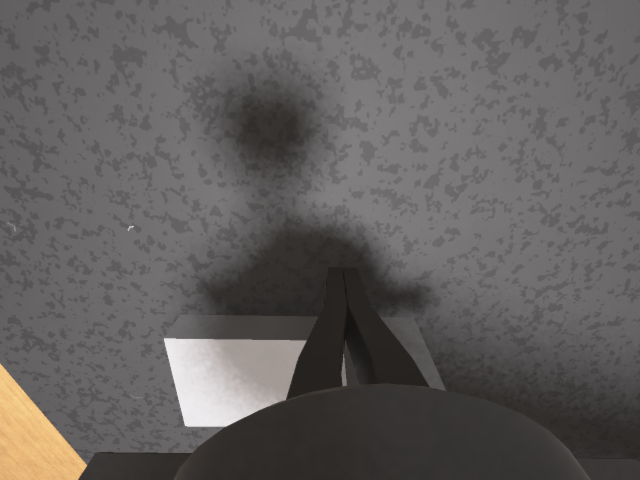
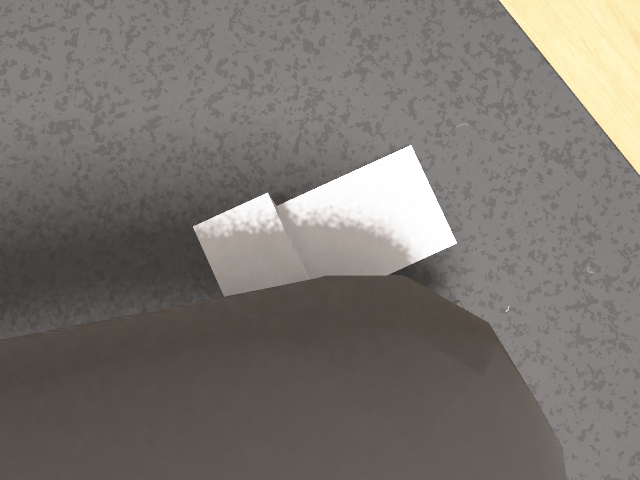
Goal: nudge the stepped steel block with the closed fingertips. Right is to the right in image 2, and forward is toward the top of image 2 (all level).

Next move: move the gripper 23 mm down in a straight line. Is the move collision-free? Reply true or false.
false
